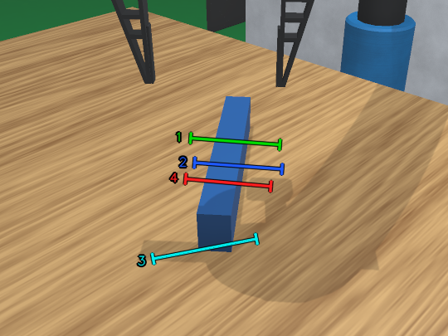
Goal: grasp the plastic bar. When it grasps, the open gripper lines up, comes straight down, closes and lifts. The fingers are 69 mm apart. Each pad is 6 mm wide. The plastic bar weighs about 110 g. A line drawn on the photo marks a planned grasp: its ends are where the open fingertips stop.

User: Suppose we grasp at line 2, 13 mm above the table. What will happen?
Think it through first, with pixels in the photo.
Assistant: Open fingertips: [194, 162] and [282, 169]
Way in: clear.
The fingers overlap it by 17 mm from their tips.
Width at the pads: 21 mm
Once gripped, the pads press on it head-on.
Weight: about 110 g
Center of mass: [228, 162], 1 mm horizontally from the middle of where it's gripped
The pads can hold that.
Answer: It's held firmly, and lifts cleanly.
